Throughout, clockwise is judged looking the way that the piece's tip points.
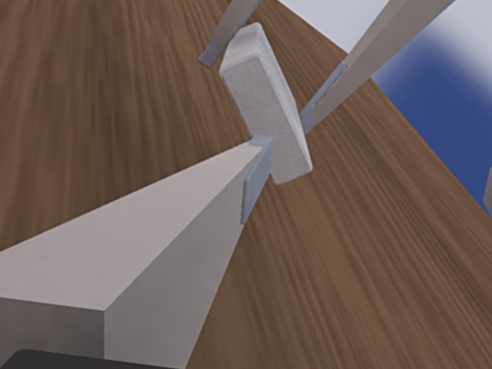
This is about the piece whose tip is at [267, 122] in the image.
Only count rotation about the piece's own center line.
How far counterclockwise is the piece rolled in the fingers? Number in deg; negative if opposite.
28

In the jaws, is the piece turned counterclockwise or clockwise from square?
Counterclockwise

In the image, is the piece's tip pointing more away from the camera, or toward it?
Toward
